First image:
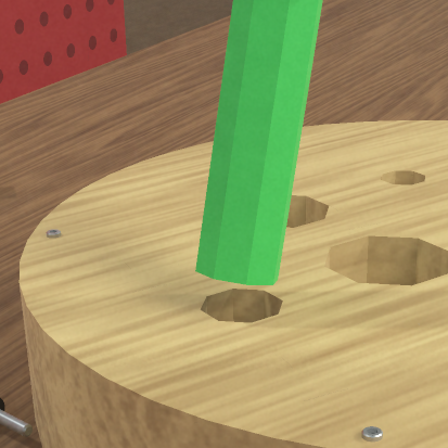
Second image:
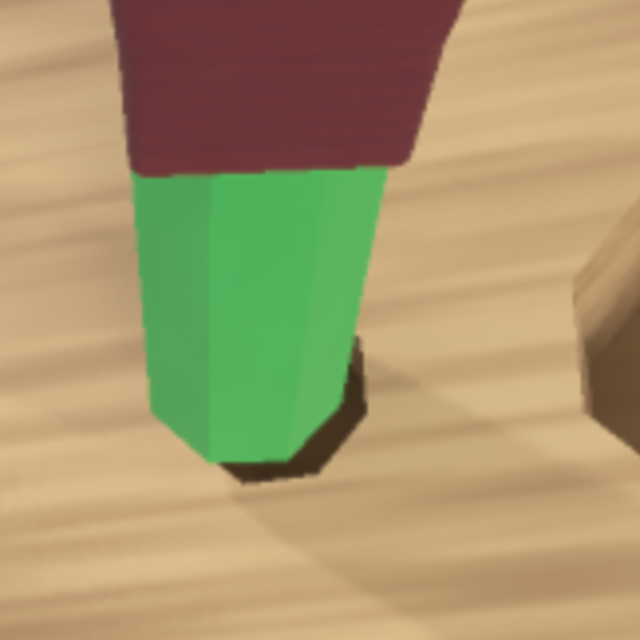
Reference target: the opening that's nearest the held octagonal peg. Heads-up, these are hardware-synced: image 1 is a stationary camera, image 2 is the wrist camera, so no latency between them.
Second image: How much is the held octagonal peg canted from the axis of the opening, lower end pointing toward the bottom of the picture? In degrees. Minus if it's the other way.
6

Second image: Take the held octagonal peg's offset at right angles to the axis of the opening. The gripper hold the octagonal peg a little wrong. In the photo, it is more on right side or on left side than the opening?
Left side

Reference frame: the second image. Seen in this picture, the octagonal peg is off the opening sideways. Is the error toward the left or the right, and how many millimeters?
Toward the left, 1.5 mm

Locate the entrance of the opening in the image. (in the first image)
(241, 305)

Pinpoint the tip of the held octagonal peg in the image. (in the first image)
(236, 275)

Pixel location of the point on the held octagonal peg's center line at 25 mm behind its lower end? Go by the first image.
(250, 183)

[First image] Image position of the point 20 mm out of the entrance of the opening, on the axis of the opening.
(240, 237)

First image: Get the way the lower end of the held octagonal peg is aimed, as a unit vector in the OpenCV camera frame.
[-0.14, 0.95, 0.29]

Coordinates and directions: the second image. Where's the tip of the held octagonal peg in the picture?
(243, 370)

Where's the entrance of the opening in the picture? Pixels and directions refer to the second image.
(273, 389)

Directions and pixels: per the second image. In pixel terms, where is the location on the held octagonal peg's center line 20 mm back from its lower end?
(247, 297)

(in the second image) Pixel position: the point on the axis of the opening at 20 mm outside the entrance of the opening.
(233, 341)

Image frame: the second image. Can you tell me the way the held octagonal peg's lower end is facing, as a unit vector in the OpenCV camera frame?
[0.01, 0.15, 0.99]

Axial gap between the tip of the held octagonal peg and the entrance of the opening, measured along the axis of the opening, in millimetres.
9.2 mm

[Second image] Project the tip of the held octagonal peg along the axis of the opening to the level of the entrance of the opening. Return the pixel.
(261, 391)

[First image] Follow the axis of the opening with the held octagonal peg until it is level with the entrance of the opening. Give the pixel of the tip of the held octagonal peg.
(237, 306)

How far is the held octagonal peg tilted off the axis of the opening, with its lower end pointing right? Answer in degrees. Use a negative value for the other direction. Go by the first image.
-9

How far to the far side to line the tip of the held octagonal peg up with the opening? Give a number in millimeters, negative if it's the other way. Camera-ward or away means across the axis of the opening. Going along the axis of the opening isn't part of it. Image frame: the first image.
0.9

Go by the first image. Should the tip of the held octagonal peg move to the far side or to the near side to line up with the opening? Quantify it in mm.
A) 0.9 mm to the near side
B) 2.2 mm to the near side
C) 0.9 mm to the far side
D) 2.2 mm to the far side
C
